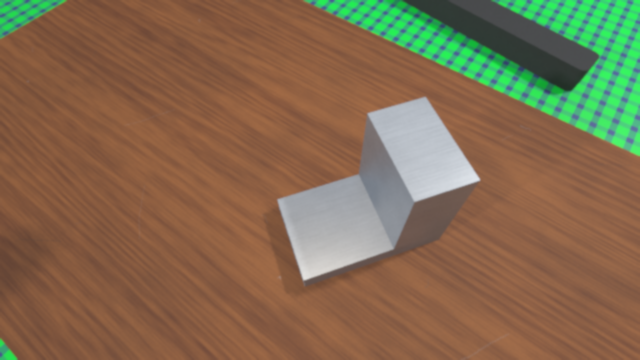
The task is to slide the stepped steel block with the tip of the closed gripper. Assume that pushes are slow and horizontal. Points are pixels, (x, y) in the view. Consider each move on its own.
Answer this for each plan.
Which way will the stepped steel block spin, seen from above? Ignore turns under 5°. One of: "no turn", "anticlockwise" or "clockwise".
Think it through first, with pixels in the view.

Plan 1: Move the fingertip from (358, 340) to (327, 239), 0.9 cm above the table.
Center of mass: (388, 194)
Looking along the push, its line passes 3.4 cm left of the center of mass.
Pushing on the left turns it clockwise.
Answer: clockwise

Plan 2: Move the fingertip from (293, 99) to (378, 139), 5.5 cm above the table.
Center of mass: (388, 194)
Looking along the push, its line passes 0.7 cm left of the center of mass.
Pushing on the left turns it clockwise.
Answer: clockwise
